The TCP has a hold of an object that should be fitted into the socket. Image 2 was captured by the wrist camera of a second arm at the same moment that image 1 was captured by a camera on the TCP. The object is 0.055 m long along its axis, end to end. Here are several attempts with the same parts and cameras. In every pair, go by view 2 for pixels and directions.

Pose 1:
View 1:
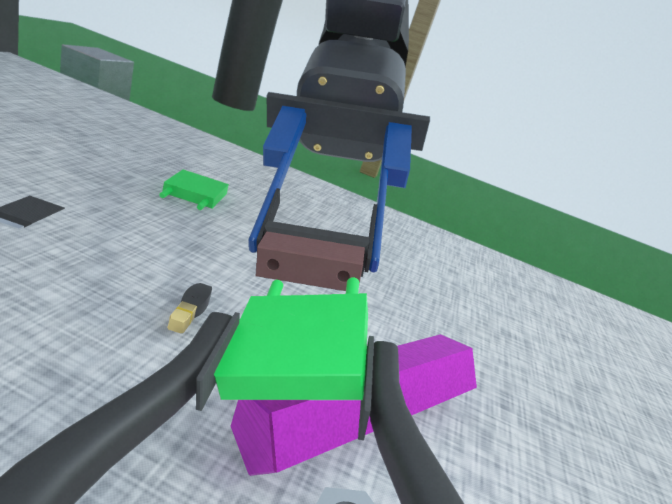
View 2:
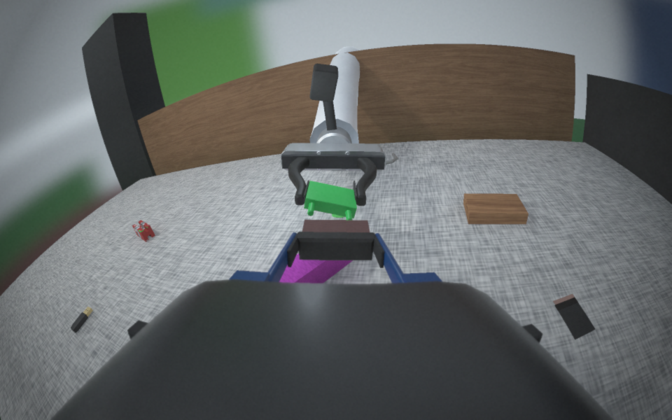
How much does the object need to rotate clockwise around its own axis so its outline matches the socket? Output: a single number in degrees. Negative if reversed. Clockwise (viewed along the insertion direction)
+12

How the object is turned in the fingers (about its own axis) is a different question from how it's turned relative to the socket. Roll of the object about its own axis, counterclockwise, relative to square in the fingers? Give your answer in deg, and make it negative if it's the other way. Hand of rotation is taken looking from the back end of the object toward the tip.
+12

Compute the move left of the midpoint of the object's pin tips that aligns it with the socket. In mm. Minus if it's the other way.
-4

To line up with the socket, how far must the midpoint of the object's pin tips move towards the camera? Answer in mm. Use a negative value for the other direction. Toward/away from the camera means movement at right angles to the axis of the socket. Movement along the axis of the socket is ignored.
-1

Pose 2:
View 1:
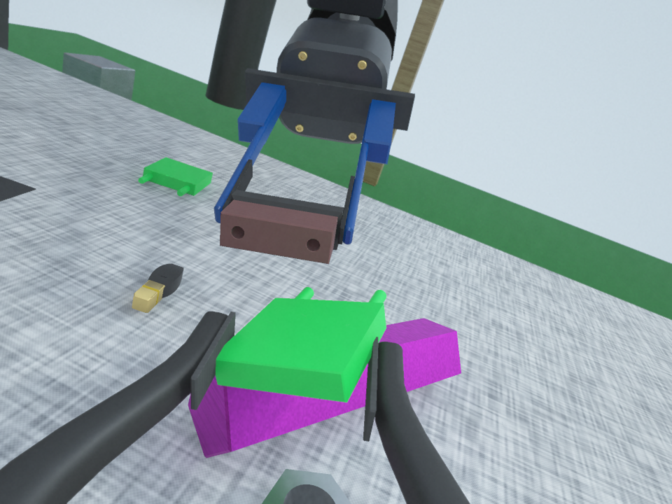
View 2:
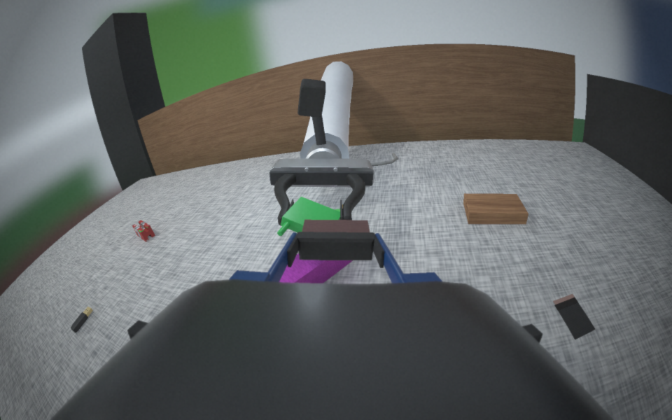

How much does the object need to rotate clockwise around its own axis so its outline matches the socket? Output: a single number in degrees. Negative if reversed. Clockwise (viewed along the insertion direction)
+16

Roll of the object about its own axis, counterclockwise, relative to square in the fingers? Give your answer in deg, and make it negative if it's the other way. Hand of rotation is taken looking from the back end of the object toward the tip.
+16

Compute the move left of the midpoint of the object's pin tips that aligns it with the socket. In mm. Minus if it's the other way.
-26

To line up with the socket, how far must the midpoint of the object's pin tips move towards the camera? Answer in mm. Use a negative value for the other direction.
+19

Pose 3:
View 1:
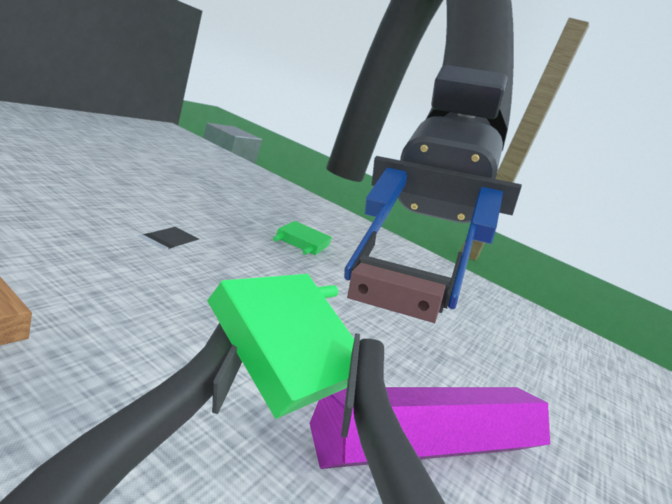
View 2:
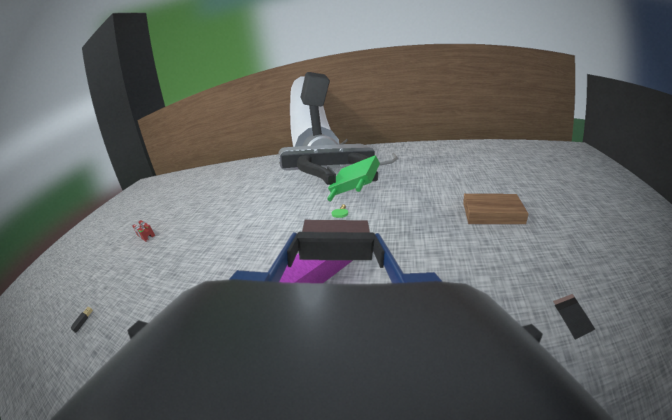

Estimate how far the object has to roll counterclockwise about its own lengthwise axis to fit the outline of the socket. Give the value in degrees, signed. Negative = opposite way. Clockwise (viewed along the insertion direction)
+31

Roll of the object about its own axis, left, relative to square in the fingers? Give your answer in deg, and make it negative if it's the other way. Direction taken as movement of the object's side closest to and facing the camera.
+36

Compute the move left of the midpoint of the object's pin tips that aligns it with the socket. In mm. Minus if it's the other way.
+6

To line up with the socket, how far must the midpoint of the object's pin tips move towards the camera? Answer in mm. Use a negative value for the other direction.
-5
